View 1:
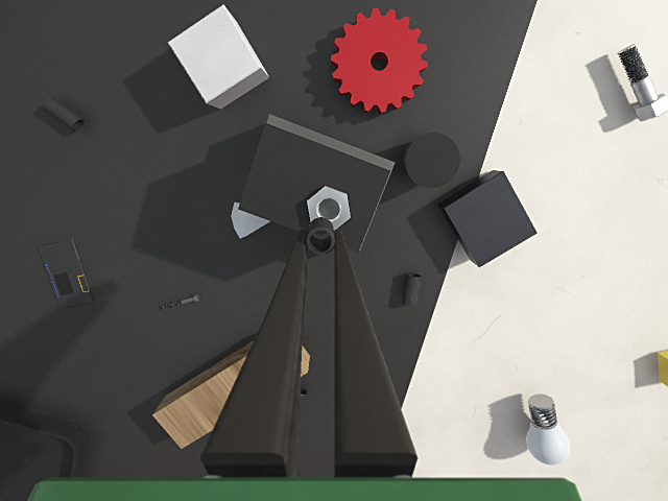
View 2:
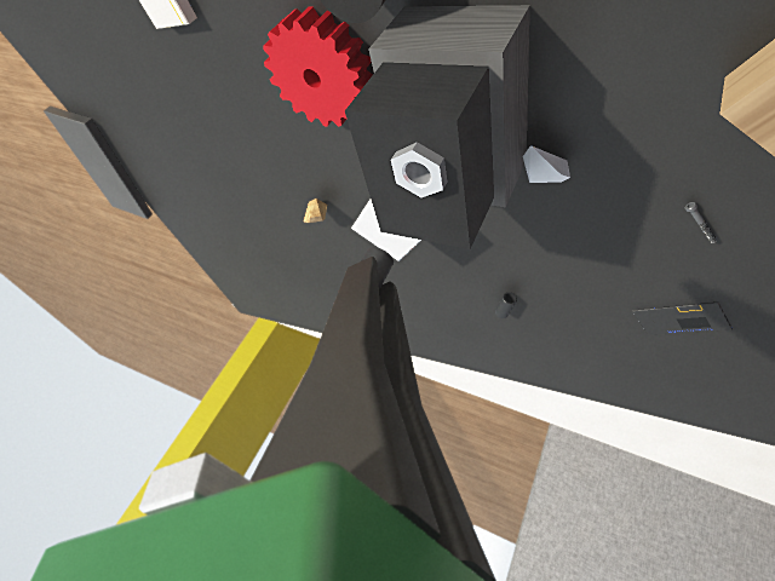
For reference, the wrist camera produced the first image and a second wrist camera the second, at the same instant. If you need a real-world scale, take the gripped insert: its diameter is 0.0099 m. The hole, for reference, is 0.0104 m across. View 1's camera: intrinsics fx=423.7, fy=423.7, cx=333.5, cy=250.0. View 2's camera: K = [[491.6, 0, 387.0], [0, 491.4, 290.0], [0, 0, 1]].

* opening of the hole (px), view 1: (328, 209)
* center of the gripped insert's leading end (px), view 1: (321, 229)
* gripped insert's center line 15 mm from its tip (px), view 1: (320, 238)
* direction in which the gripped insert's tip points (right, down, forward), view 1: [-0.02, -0.25, 0.97]
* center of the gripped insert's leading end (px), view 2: (380, 257)
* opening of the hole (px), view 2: (416, 175)
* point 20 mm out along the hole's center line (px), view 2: (394, 211)
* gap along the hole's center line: 39.7 mm
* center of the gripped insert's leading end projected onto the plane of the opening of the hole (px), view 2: (425, 179)
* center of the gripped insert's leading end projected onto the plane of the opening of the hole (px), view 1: (323, 214)
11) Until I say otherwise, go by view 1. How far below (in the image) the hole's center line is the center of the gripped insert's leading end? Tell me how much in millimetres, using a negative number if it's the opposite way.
+2.6
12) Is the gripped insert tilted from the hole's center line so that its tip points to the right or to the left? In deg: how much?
1.1° left
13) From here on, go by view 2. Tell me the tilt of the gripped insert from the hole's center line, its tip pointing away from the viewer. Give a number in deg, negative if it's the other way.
+1.5
